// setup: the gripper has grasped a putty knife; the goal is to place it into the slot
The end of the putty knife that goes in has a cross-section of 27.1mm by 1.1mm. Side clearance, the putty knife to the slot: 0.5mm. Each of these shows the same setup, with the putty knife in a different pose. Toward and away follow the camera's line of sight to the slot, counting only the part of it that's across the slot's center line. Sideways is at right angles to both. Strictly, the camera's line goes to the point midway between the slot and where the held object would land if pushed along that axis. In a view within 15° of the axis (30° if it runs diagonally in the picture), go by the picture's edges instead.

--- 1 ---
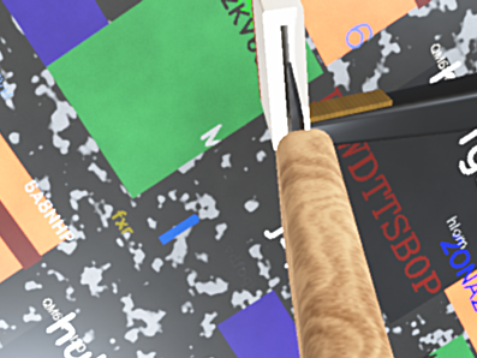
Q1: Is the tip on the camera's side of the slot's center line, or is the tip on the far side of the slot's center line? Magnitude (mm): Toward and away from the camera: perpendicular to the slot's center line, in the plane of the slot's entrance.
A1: 1.8 mm to the far side
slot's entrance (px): [288, 82]
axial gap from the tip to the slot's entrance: 11.1 mm

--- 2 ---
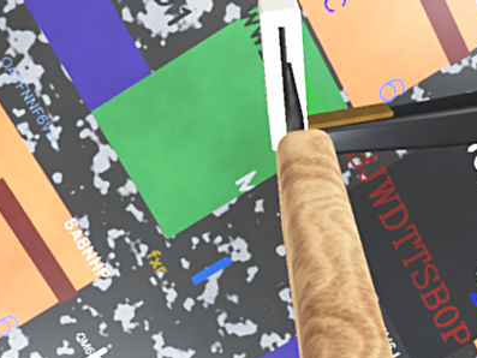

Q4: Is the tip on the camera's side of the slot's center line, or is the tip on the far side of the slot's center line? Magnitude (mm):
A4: 0.0 mm
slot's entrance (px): [285, 82]
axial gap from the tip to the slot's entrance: 21.2 mm

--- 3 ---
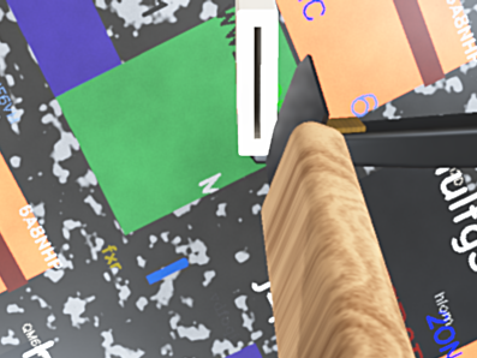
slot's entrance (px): [257, 85]
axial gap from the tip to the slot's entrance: 10.6 mm

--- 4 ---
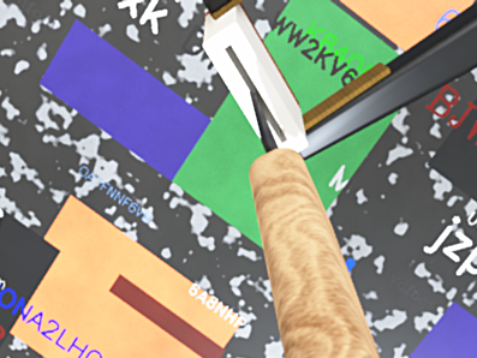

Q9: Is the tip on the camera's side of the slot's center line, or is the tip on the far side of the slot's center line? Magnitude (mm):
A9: 6.6 mm to the far side
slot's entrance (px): [257, 96]
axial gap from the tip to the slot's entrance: 9.0 mm

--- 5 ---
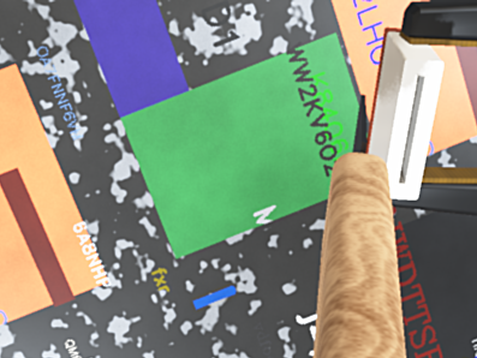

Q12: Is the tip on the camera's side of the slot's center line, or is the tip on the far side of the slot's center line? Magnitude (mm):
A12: 8.0 mm to the camera's side
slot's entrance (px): [411, 132]
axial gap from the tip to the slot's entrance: 8.5 mm

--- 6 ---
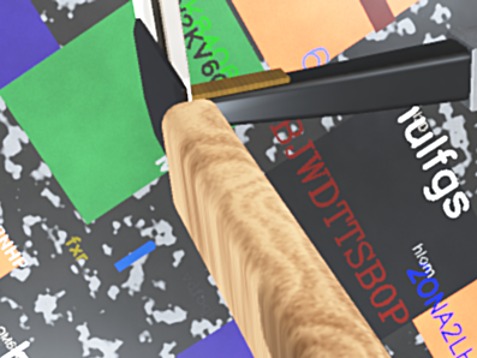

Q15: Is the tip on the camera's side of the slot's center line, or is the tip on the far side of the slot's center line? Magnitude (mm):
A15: 2.0 mm to the far side
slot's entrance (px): [162, 46]
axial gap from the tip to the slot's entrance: 8.3 mm

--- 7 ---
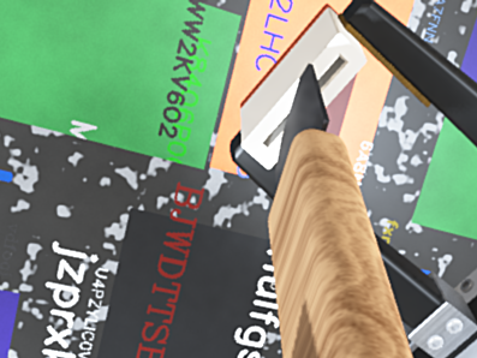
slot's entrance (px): [302, 104]
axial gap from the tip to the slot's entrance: 2.2 mm

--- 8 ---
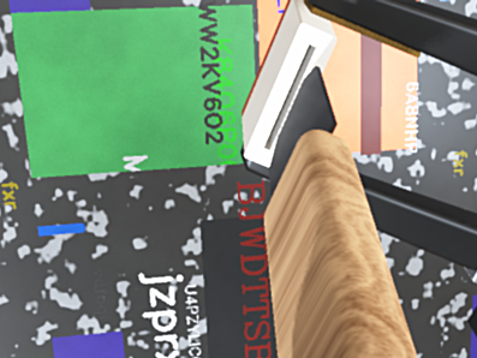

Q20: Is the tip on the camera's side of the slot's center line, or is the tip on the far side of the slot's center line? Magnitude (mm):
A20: 0.0 mm
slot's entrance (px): [289, 100]
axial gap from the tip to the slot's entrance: 7.1 mm
